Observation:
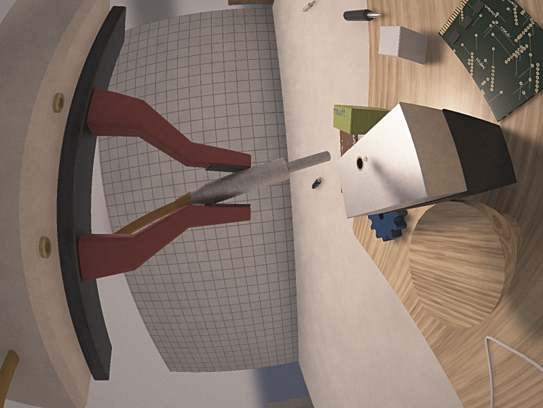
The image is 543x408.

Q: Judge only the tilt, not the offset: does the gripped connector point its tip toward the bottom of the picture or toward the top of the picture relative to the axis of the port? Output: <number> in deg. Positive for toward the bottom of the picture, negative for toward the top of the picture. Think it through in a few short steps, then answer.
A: Tip at (329, 155)
50 mm back along its center line: (202, 196)
If it were straight, that would be at (195, 167)
The difference has a component of 28.9 px toward the bottom of the picture
At about 2.78 px/mm, that's 28.9 / 2.78 = 10.4 mm
Its back end leans asin(10.4 / 50) = 12° that way, so its tip points toward the top of the picture
Answer: -12
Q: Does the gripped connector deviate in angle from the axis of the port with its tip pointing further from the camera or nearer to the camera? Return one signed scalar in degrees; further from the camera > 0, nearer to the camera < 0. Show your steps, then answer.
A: If it were straight, the gripped connector would be seen about 66° from end-on
It's seen about 67° from end-on
Its back end leans 67 - 66 = 1° further from the camera, so its tip points nearer to the camera
Answer: -1
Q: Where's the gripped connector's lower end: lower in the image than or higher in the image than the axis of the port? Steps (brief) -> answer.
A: Tip at (329, 155), port at (359, 163)
Gap along the axis ≈ 13.6 mm
Pushed straight in, it lands at (359, 154)
Its miss has a component of 9.2 px toward the top of the picture
Scale that way ≈ 2.45 px/mm
Offset = 9.2 / 2.45 = 3.8 mm
Answer: Higher
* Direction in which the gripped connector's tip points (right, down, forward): [0.95, -0.31, 0.08]
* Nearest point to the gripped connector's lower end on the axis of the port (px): (330, 165)
